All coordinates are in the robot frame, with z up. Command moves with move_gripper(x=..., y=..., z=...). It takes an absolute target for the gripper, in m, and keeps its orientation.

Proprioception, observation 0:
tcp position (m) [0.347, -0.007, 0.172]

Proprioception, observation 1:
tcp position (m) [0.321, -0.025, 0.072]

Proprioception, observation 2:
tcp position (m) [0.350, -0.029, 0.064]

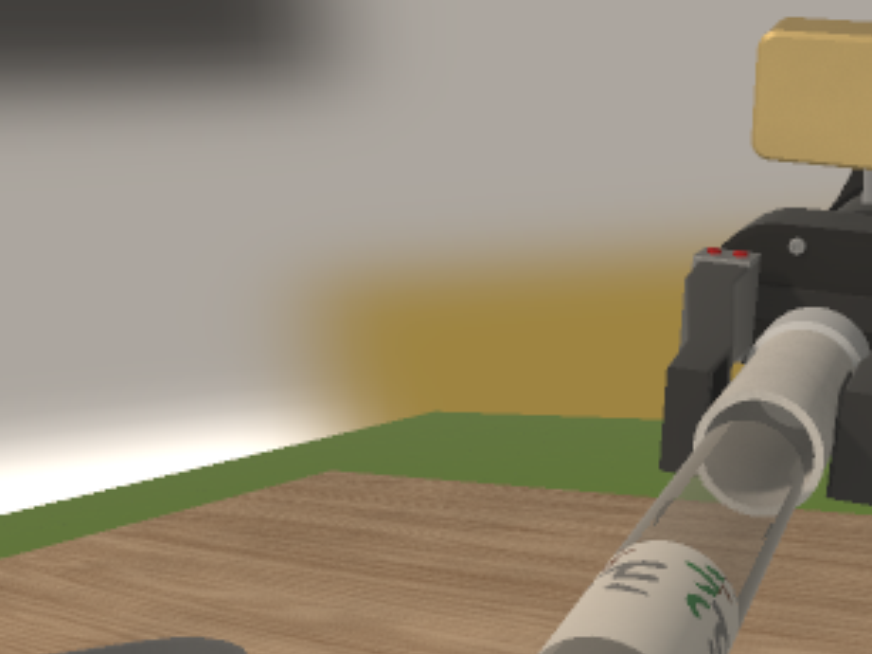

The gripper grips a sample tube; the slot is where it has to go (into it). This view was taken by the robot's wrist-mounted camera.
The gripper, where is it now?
[0.350, -0.029, 0.064]

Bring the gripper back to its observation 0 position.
move_gripper(x=0.347, y=-0.007, z=0.172)
